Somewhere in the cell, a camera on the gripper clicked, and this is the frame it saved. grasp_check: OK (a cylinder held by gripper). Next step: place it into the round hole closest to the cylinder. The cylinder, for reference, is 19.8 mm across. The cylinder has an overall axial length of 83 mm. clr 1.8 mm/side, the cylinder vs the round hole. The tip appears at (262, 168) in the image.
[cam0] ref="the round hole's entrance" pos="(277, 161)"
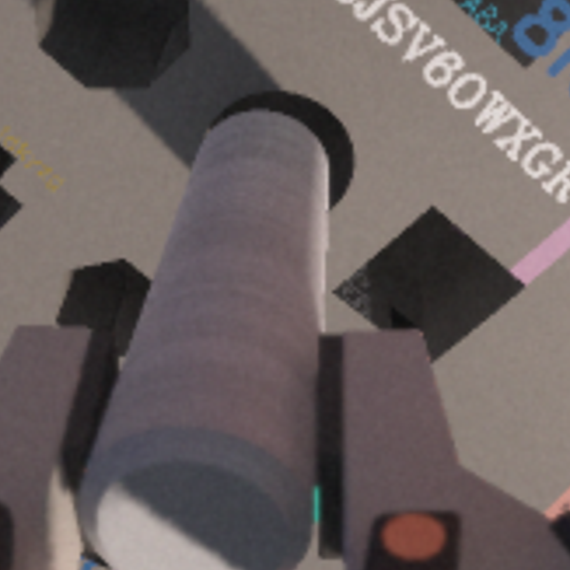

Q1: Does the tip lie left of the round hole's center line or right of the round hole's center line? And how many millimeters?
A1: 2.0 mm left
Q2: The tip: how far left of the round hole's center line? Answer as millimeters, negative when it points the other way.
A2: 2.0
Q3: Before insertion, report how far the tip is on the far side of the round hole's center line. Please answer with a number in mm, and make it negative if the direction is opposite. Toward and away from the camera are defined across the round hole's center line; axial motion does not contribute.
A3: -0.1
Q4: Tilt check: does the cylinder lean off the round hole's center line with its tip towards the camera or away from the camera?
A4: away
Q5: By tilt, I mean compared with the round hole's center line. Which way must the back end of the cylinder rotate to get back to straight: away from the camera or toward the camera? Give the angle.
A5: Away from the camera, 5°
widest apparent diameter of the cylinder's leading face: 106 px
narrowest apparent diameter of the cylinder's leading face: 97 px
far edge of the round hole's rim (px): (269, 227)
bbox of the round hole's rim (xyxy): [200, 91, 354, 227]
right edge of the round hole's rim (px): (353, 170)
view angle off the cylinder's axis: 22°
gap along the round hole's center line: 3.1 mm
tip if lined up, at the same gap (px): (276, 170)
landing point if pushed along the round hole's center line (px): (264, 159)
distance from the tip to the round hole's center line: 2.0 mm
